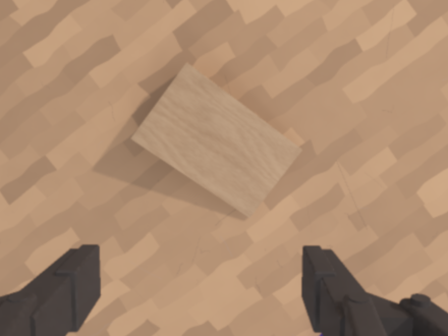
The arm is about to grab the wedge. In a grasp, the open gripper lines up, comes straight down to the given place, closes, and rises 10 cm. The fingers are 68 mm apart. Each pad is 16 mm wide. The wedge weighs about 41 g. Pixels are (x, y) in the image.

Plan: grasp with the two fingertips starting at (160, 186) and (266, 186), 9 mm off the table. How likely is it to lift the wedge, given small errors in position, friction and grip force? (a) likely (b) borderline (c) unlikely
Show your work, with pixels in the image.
Way in: clear.
The fingers overlap it by 5 mm from their tips.
They meet a corner or a slope.
That's too steep for friction to hold.
Answer: c
